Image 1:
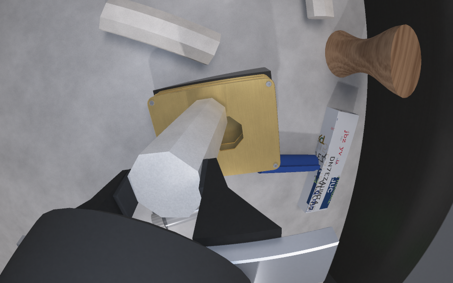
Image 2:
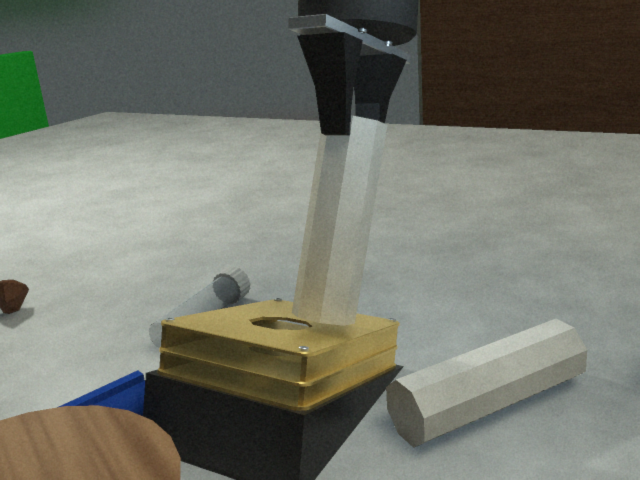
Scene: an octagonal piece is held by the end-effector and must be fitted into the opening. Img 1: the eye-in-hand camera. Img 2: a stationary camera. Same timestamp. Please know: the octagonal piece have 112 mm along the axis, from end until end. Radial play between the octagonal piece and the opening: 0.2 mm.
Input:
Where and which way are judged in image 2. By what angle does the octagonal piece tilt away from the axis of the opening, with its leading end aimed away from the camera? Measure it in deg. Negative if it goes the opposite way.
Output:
-1
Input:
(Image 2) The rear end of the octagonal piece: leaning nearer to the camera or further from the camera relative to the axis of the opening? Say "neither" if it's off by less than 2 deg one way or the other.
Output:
neither
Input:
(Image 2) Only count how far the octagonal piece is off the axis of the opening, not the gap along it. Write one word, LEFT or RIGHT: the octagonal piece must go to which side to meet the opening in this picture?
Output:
LEFT
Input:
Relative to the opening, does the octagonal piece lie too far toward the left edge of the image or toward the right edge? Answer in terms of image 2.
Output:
It lies too far toward the right edge.
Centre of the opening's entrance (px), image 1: [224, 134]
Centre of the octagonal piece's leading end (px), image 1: [207, 117]
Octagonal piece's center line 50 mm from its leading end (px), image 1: [195, 137]
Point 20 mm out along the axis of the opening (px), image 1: [223, 143]
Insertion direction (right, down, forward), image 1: [0.04, -0.42, 0.91]
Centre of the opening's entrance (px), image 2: [280, 323]
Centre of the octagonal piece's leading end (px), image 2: [323, 318]
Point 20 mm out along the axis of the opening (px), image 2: [283, 287]
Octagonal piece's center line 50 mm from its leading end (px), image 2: [337, 230]
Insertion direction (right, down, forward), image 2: [-0.08, 0.99, 0.07]
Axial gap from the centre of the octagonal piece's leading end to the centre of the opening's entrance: 4.8 mm
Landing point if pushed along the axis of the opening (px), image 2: [322, 326]
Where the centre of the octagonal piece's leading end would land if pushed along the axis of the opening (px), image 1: [208, 115]
